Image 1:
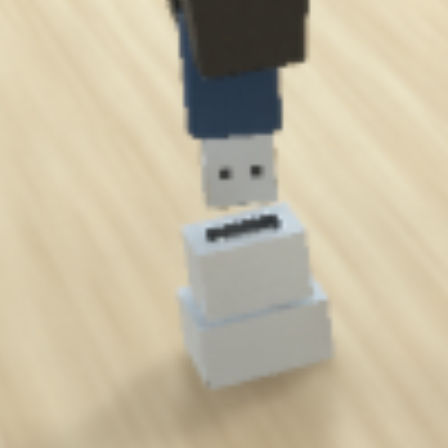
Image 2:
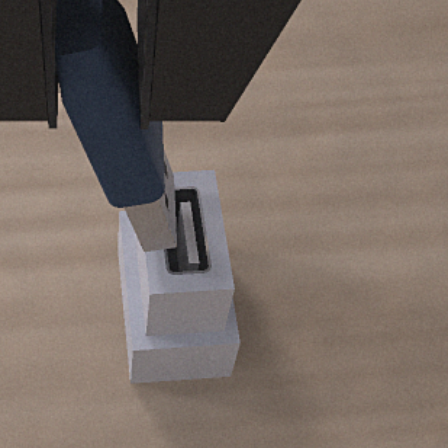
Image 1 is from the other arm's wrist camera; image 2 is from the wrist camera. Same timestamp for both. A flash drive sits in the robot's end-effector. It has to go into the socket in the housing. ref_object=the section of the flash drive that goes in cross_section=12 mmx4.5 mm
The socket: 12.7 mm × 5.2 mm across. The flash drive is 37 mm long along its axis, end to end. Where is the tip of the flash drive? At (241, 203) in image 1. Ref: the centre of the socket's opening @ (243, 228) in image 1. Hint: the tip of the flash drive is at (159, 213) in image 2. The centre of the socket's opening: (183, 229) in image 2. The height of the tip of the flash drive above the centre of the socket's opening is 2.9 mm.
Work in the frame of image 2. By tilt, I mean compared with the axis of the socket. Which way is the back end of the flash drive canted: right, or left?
It's canted left.
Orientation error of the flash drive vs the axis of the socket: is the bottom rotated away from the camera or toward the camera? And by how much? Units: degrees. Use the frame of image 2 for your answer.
Toward, 3.1 deg
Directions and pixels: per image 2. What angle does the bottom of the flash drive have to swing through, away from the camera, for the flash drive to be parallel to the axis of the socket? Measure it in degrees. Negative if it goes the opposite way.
3.1
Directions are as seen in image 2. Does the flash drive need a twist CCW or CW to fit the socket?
It needs a 4.2° twist CCW.
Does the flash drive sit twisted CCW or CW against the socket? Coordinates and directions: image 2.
It sits twisted 4.2° CW.
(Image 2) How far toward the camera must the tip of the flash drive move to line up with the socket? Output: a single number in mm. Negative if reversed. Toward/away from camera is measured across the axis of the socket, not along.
0
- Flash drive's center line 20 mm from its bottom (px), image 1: (231, 85)
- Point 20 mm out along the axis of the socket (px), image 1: (229, 121)
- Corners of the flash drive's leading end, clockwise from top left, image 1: (203, 204), (273, 197), (278, 202), (208, 209)
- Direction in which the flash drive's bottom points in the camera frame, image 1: [0.04, 0.96, 0.26]
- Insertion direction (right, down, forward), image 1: [0.02, 0.84, 0.53]
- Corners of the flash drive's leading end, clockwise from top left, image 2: (142, 180), (174, 175), (177, 248), (143, 253)
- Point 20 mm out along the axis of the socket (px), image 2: (195, 144)
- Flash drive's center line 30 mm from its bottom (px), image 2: (96, 58)
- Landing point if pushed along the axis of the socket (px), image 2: (158, 224)
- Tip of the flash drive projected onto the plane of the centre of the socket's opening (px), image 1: (243, 218)
